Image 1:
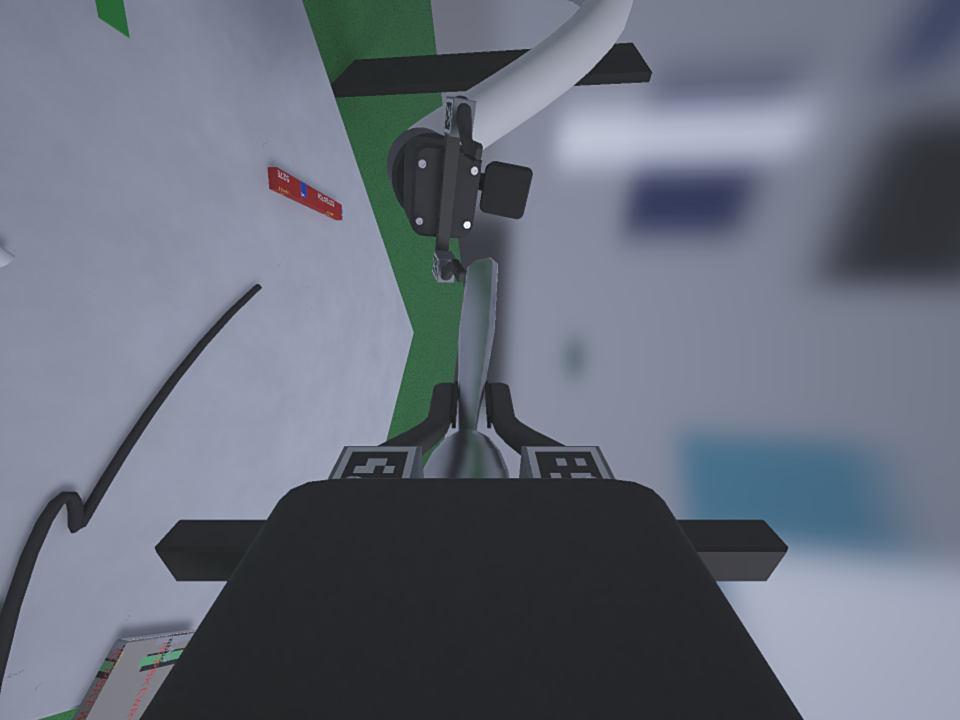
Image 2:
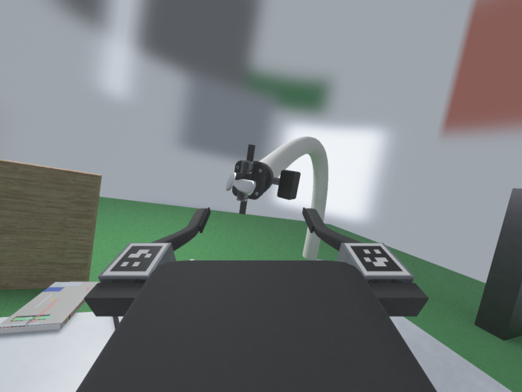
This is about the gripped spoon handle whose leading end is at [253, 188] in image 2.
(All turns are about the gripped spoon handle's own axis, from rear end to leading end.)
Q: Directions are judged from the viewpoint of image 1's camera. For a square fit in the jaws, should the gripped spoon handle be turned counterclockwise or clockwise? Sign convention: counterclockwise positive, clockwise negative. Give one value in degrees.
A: -17.3
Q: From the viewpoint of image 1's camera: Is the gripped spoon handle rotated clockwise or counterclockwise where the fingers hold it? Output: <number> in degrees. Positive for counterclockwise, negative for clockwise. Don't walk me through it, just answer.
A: 17.3
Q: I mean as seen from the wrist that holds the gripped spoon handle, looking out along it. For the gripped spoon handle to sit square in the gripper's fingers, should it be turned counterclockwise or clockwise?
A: clockwise
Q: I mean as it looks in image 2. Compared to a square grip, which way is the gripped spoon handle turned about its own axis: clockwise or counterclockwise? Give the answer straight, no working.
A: clockwise
